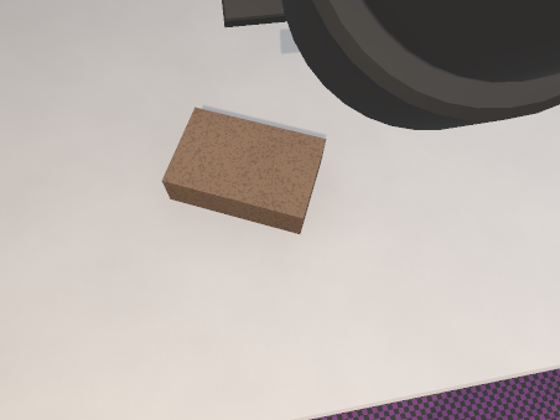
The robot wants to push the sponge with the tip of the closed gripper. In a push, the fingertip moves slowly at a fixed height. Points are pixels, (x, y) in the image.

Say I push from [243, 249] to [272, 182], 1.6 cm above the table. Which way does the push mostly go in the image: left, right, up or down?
up

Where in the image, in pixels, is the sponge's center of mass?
[246, 169]

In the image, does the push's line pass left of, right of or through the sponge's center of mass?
Right of it

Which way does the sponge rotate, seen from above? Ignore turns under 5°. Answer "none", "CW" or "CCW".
CCW
